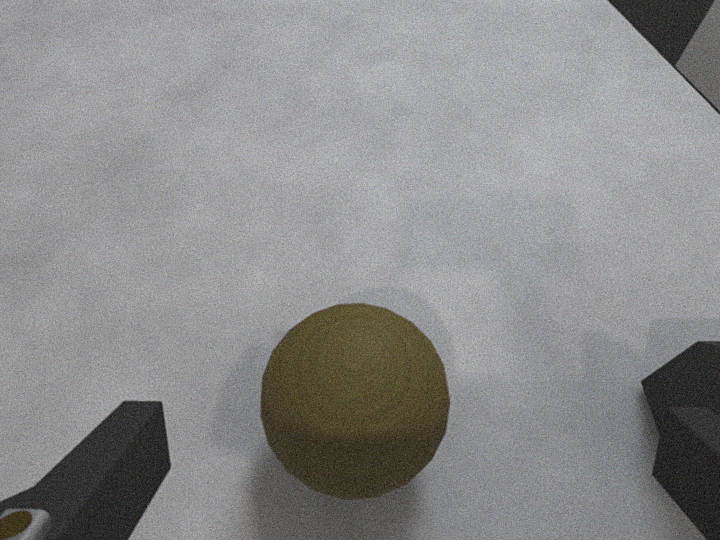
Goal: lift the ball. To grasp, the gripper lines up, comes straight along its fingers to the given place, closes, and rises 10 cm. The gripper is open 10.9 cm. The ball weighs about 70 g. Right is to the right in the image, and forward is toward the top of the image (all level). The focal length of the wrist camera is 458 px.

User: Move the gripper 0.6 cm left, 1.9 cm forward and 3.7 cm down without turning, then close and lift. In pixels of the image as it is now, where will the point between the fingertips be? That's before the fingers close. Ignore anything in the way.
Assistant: (377, 406)

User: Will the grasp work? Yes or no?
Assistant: Yes

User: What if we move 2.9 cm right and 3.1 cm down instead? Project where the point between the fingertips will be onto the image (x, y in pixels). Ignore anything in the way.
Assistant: (505, 466)

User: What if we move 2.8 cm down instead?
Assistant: (402, 464)
